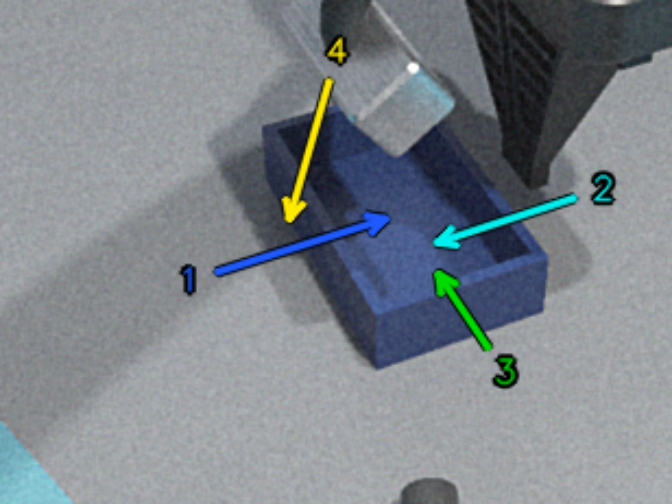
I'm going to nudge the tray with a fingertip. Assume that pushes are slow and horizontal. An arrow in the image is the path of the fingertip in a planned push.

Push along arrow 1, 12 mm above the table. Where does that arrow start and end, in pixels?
From (217, 271) to (385, 219)

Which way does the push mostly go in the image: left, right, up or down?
right

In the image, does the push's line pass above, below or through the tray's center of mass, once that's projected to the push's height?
Through it

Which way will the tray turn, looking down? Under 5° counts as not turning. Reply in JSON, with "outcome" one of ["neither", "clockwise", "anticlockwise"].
{"outcome": "neither"}
